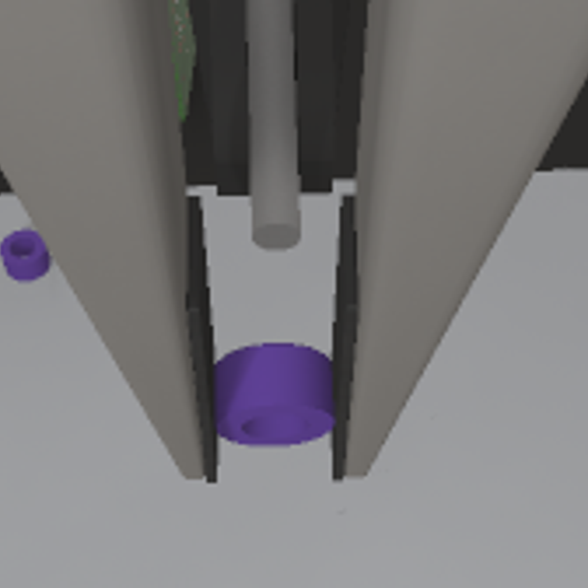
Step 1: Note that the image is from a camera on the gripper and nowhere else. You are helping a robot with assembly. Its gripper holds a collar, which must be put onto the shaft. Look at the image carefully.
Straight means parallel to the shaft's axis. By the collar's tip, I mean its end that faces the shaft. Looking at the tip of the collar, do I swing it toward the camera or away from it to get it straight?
Away
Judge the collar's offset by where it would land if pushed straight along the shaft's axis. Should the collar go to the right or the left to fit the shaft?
It should go to the right.
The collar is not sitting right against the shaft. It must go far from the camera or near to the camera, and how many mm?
Near to the camera, by 3.0 mm.
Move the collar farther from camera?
No
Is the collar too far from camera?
Yes
